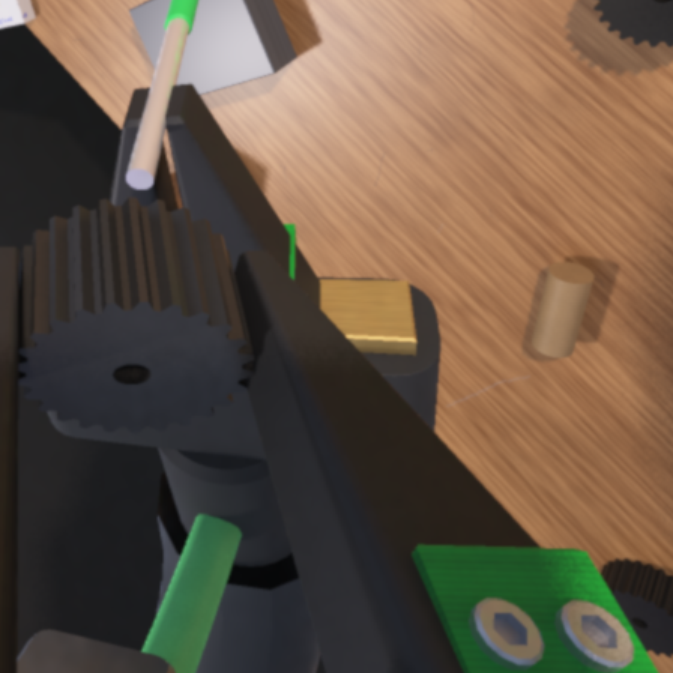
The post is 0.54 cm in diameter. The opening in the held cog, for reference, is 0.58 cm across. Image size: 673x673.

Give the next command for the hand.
Swing the held cog's tail end 14° left, pivoting on its leading end. Move the held cog 1.1 mm left. Then guide it straight on.
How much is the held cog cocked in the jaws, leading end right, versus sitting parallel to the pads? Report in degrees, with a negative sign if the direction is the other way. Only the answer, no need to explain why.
2
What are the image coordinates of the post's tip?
(139, 179)
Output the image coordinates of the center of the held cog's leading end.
(122, 271)
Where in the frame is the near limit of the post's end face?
(142, 169)
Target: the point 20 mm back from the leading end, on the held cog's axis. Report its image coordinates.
(131, 373)
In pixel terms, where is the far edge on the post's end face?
(137, 189)
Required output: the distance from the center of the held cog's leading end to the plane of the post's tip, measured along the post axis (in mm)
23.8 mm
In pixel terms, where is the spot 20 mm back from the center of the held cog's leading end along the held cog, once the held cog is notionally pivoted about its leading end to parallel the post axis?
(98, 367)
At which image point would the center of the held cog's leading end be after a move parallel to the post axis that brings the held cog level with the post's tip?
(144, 181)
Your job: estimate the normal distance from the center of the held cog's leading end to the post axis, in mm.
1.1 mm
